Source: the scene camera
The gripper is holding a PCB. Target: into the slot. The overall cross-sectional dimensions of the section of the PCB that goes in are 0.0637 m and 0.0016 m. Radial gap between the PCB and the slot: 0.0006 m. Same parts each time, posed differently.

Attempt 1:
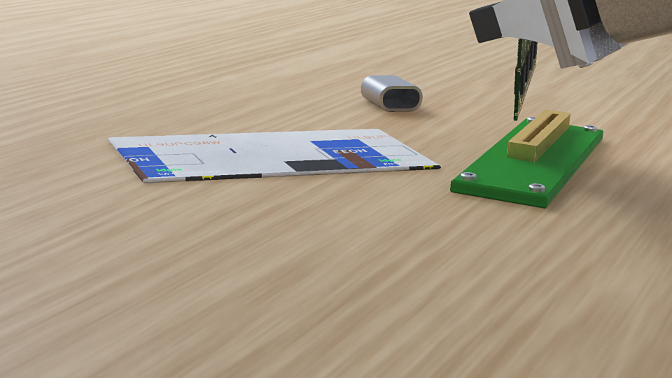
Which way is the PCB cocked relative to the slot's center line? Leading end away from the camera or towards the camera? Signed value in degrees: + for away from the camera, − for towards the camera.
12
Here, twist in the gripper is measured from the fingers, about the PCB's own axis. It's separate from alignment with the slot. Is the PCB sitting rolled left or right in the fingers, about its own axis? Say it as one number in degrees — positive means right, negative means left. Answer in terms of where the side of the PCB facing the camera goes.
28
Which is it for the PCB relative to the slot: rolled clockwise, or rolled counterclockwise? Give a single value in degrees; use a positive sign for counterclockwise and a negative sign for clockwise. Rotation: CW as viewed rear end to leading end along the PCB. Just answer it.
7
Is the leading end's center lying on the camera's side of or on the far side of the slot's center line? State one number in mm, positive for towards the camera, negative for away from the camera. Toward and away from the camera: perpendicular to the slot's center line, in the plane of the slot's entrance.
3.1
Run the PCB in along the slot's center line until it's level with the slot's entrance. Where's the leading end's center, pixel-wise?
(521, 125)
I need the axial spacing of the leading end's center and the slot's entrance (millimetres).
15.4 mm

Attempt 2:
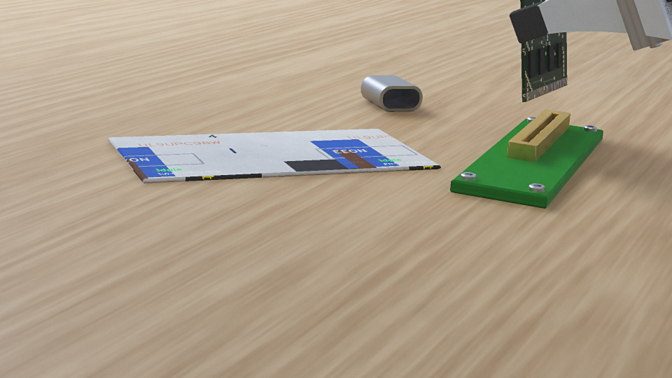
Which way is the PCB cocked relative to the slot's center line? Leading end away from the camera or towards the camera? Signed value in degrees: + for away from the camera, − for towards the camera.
-4
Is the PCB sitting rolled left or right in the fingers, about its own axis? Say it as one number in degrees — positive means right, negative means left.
-5
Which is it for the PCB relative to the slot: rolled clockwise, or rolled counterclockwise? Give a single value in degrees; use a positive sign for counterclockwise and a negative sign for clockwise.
-6
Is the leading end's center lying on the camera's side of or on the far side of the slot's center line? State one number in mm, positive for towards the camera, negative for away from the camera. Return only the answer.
-24.1
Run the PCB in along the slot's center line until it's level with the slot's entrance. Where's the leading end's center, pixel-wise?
(543, 115)
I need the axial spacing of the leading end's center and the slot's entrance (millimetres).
10.3 mm

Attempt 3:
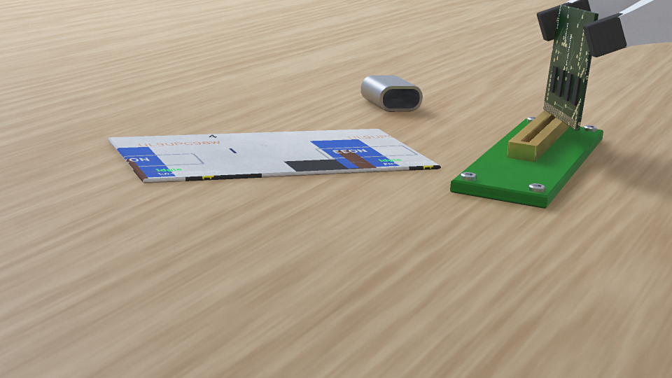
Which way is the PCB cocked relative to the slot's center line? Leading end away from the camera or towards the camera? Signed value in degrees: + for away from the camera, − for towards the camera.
-5
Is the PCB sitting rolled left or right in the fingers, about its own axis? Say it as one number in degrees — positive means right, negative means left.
-3
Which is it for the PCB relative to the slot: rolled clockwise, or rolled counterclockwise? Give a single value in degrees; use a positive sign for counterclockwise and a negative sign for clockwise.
24
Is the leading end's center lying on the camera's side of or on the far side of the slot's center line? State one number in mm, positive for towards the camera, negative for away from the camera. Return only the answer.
-5.7
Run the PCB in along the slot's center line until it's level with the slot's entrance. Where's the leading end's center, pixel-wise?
(559, 125)
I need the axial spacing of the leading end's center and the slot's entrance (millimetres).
2.8 mm
